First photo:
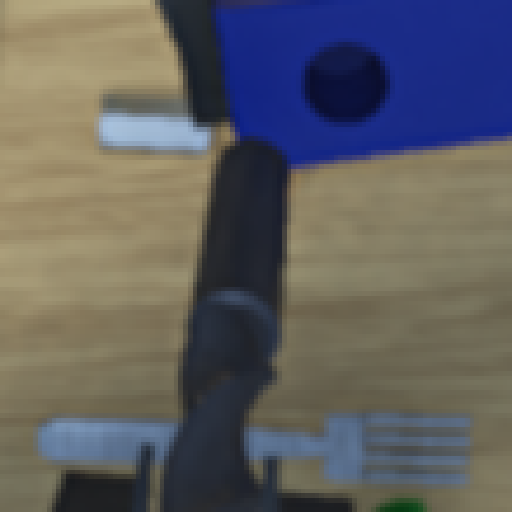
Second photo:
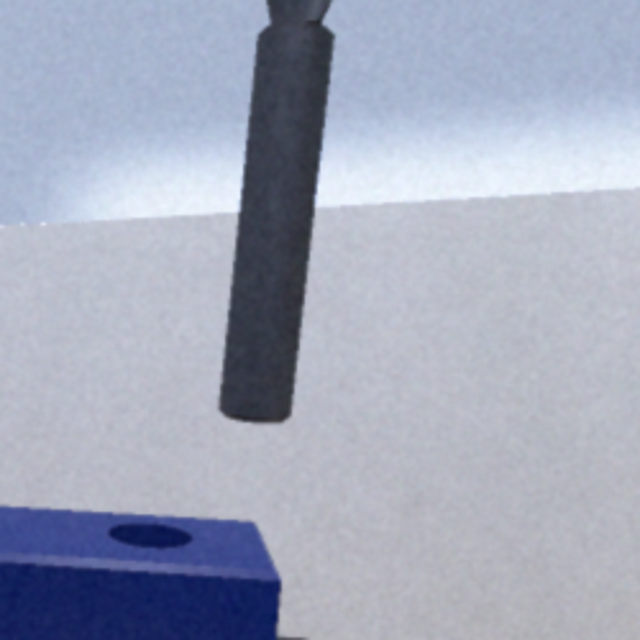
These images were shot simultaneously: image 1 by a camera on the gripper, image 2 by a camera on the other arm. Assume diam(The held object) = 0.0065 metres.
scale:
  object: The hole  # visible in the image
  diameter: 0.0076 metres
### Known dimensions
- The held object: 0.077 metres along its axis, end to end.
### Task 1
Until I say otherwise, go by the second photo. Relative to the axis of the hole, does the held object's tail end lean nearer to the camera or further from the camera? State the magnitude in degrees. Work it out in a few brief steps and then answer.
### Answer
Leading end at (253, 419)
30 mm back along its center line: (290, 81)
If it were straight, that would be at (279, 78)
The difference has a component of 2.3 px further from the camera
At about 1.59 px/mm, that's 2.3 / 1.59 = 1.4 mm
Its tail end leans asin(1.4 / 30) = 3° that way, so its leading end points nearer to the camera
Final answer: 3° further
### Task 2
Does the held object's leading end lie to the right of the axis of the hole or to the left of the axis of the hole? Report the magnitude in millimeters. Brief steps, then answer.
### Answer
Leading end at (253, 419), hole at (150, 535)
Gap along the axis ≈ 10.5 mm
Pushed straight in, it lands at (245, 529)
Its miss has a component of 94.4 px to the right
Scale that way ≈ 11.09 px/mm
Offset = 94.4 / 11.09 = 8.5 mm
Final answer: 8.5 mm right
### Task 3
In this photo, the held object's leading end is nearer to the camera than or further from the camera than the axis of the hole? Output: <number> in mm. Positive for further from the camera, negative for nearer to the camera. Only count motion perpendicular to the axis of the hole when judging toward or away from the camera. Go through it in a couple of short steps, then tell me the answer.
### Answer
The second photo: leading end at (253, 419), hole at (150, 535)
The first photo: leading end at (252, 170), hole at (345, 84)
Let g be the gap along the axis, d the offset away from the second photo's camera, and s the offset to the right in the second photo
s ≈ 8.5 mm
In the second photo it looks 11.3 mm out along the axis: 0.96 g + 0.29 d - 0.01 s = 11.3
In the first photo it looks 6.1 mm out along the axis: 0.25 g + 0.96 d - 0.09 s = 6.1
Solving: g = 10.5 mm, d = 4.4 mm
Final answer: 4.4
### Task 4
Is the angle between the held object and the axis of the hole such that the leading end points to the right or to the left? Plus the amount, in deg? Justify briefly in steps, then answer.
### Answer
Leading end at (253, 419)
30 mm back along its center line: (290, 81)
If it were straight, that would be at (279, 78)
The difference has a component of 12.2 px to the right
At about 11.95 px/mm, that's 12.2 / 11.95 = 1.0 mm
Its tail end leans asin(1.0 / 30) = 2° that way, so its leading end points to the left
Final answer: 2° left
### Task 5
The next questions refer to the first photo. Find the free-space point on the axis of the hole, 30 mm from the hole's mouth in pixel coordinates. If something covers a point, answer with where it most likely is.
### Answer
(361, 182)
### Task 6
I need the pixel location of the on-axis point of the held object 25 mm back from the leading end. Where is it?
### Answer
(238, 285)
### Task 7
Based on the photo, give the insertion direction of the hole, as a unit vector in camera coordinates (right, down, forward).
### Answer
[0.15, -0.21, 0.97]
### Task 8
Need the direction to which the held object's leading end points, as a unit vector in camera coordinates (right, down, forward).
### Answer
[0.18, -0.26, 0.95]
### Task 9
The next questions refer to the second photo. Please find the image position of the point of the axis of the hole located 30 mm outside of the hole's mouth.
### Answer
(169, 199)
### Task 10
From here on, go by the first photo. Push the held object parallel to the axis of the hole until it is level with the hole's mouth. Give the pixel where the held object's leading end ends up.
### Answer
(252, 137)
